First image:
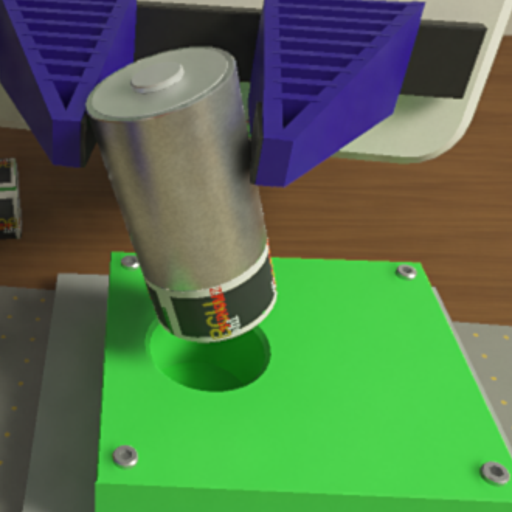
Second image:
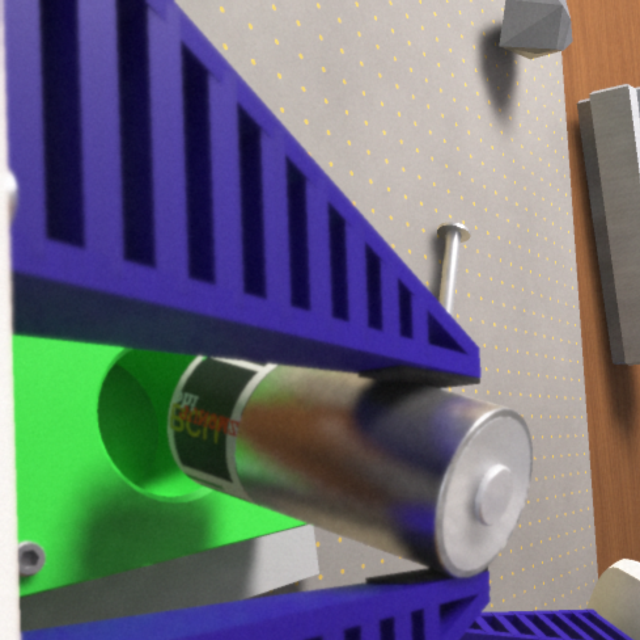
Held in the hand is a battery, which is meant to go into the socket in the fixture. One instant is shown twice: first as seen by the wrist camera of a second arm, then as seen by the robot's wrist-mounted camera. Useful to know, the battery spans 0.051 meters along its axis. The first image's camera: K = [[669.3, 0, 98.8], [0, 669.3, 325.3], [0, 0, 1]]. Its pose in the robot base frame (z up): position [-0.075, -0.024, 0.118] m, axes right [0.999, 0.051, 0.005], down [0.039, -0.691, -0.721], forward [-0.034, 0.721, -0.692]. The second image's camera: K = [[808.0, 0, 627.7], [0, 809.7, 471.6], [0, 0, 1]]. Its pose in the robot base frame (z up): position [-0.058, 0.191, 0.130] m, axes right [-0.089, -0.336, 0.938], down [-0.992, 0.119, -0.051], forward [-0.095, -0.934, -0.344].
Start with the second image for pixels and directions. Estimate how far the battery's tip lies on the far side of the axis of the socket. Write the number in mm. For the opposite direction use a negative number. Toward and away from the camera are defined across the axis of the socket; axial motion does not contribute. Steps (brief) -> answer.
The second image: tip at (235, 413), socket at (175, 419)
The first image: tip at (215, 300), socket at (207, 344)
Let g be the gap along the axis, d the offset away from the second image's camera, and s the offset downward in the second image
s ≈ 0.0 mm
In the second image it looks 8.9 mm out along the axis: 0.66 g + 0.75 d = 8.9
In the first image it looks 9.7 mm out along the axis: 0.71 g - 0.69 d - 0.14 s = 9.7
Solving: g = 13.6 mm, d = -0.1 mm
So: -0.1
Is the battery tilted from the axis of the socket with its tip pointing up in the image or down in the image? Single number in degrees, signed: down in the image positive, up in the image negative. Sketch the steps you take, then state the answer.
Tip at (235, 413)
50 mm back along its center line: (490, 494)
If it were straight, that would be at (498, 387)
The difference has a component of 105.1 px down in the image
At about 6.82 px/mm, that's 105.1 / 6.82 = 15.4 mm
Its rear end leans asin(15.4 / 50) = 18° that way, so its tip points up in the image
So: -18
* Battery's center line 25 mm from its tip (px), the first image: (189, 204)
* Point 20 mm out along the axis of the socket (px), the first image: (218, 277)
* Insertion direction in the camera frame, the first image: [0.00, 0.72, 0.69]
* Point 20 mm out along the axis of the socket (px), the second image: (265, 410)
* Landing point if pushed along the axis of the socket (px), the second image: (174, 419)
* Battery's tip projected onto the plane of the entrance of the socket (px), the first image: (207, 344)
